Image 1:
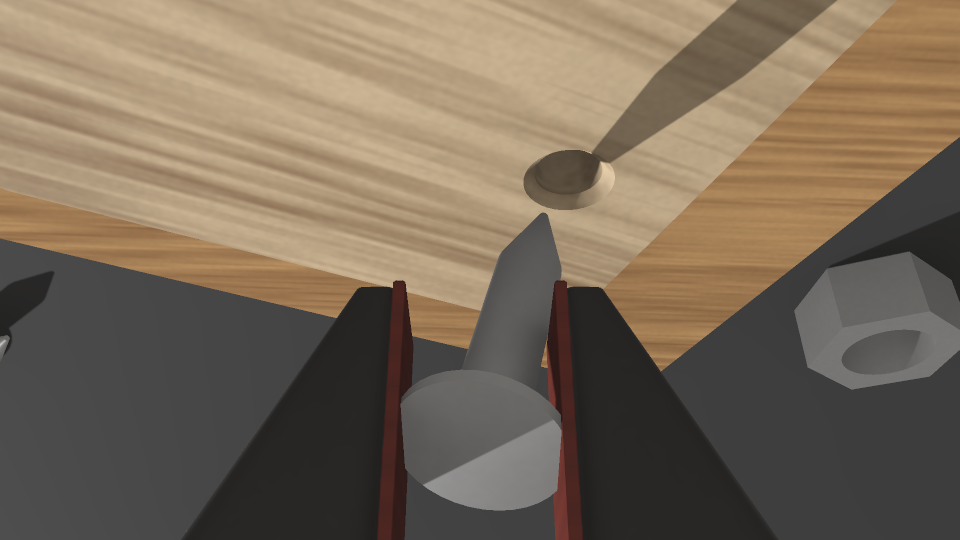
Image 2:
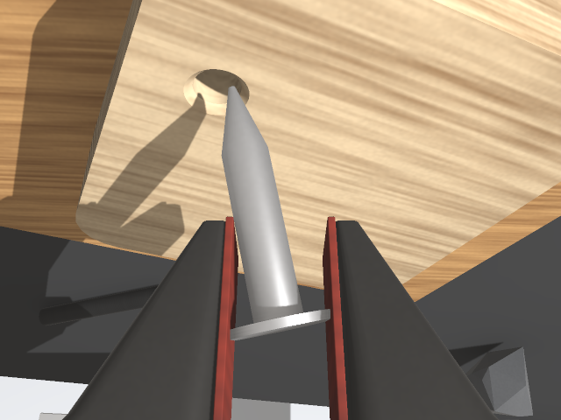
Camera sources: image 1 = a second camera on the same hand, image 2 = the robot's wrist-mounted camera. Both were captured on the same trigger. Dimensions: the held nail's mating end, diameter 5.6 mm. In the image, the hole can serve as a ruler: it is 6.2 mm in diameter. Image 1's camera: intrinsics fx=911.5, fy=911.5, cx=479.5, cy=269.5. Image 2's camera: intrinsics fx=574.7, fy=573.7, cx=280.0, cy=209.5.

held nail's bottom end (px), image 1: (543, 216)
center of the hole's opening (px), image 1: (568, 181)
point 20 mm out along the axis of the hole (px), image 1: (583, 375)
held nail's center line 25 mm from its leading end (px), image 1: (491, 404)
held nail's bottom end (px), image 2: (231, 87)
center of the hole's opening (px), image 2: (216, 93)
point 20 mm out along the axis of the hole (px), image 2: (205, 230)
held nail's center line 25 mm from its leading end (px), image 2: (273, 291)
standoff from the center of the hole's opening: 0.0018 m
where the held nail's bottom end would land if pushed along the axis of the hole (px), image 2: (232, 77)
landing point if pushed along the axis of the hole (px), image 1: (542, 201)

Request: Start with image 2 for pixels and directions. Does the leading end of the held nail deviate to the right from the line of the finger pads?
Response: no

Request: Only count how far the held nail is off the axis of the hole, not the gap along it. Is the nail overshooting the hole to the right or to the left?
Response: right

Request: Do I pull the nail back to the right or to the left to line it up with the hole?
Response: left

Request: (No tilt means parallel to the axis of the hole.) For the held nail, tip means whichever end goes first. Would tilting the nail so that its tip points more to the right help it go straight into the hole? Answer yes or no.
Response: yes

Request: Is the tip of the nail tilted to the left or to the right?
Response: The tip is tilted to the left.

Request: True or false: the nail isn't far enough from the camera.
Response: True

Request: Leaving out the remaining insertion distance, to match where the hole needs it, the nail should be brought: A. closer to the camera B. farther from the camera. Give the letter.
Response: B

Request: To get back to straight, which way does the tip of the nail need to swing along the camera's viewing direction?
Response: Away from the camera

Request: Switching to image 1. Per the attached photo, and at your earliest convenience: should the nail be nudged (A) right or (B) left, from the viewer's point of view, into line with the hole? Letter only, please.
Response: A

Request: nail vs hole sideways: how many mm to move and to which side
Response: 2.5 mm, right

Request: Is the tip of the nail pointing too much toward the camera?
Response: No

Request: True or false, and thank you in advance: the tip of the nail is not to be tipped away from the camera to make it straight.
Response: True

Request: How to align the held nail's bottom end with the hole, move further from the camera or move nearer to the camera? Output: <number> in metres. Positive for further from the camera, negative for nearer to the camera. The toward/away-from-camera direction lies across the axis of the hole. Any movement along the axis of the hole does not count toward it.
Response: -0.0026

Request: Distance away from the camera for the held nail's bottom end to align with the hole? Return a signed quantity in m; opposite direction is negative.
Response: -0.0026
